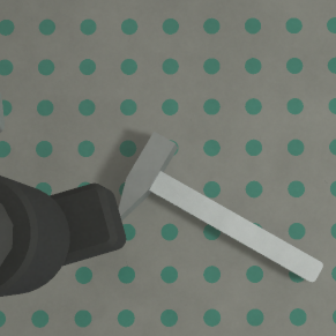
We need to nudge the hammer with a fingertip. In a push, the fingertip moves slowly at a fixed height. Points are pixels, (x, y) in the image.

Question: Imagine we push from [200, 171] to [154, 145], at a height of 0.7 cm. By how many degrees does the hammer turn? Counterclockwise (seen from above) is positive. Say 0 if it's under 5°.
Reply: 34

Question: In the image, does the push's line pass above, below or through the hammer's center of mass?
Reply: Above it

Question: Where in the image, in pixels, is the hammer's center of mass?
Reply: [157, 178]
